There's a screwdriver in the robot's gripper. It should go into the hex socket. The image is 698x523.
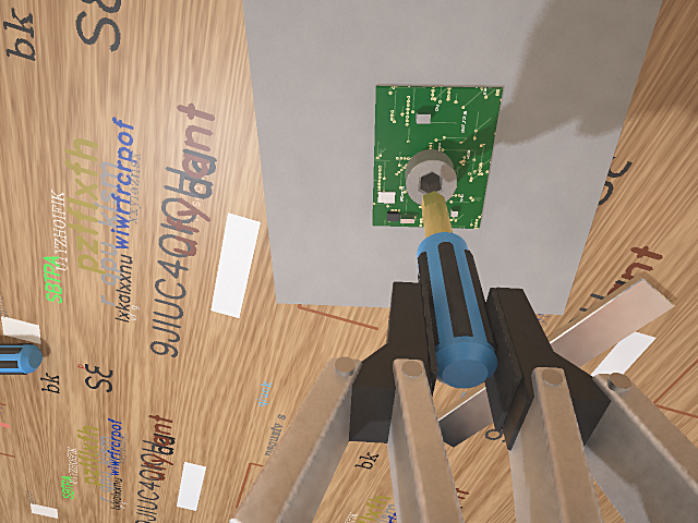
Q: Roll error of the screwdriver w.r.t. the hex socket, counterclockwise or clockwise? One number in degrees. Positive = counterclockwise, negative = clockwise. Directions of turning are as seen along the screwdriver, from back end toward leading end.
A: -2

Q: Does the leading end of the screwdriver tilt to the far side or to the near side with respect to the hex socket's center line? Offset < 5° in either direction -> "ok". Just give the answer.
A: ok

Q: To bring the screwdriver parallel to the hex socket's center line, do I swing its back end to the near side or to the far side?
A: Near side

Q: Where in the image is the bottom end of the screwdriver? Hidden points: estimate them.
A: (432, 200)

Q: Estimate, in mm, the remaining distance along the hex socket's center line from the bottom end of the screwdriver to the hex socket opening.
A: 16.1 mm

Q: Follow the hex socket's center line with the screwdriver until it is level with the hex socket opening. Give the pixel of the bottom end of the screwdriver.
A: (429, 184)
